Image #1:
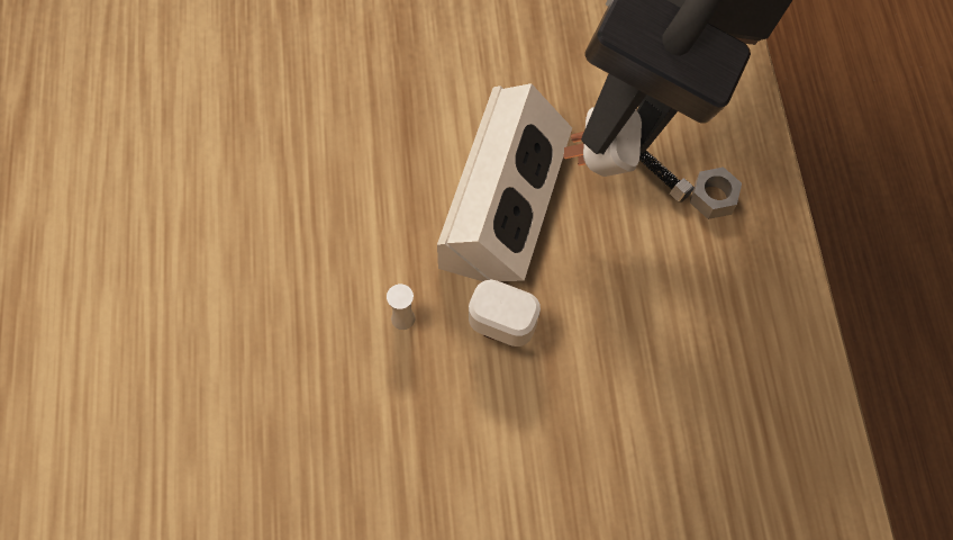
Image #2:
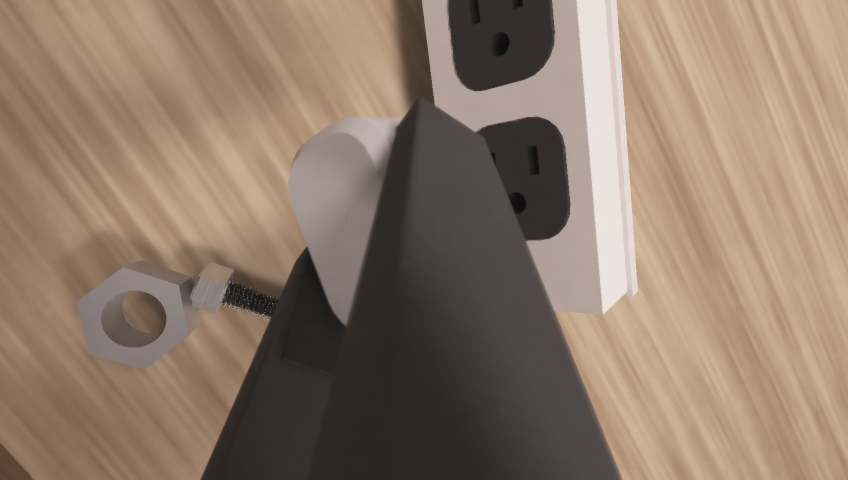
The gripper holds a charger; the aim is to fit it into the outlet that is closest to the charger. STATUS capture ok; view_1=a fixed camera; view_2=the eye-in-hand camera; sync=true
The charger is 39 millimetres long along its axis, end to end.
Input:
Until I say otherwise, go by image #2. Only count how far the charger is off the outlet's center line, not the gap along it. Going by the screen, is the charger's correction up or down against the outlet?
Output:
The correction is up on the screen.
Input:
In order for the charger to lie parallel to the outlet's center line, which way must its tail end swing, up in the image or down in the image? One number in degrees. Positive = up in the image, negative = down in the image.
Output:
2
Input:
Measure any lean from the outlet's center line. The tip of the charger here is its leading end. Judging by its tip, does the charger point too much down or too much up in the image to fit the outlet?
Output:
up
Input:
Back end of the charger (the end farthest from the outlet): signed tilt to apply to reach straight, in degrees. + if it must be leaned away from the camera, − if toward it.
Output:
4°
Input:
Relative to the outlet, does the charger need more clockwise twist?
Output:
Yes.
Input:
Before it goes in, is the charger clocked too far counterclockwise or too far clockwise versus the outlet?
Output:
counterclockwise
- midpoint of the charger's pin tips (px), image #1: x=572, y=148
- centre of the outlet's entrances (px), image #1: x=534, y=156
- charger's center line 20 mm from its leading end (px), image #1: x=600, y=141
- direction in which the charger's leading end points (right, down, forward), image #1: [-0.72, 0.10, 0.69]
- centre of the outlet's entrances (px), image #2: x=513, y=182
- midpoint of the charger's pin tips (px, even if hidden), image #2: x=462, y=202
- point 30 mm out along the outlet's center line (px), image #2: x=451, y=192
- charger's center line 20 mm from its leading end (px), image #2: x=414, y=217
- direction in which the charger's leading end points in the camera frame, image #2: [0.55, -0.21, 0.81]
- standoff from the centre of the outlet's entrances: 25.4 mm
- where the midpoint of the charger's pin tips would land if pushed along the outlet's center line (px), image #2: x=513, y=192
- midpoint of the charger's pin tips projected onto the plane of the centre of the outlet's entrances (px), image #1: x=536, y=152
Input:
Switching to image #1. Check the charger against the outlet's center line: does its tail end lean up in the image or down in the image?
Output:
up
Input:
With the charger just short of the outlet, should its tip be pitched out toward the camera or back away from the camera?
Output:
Out toward the camera
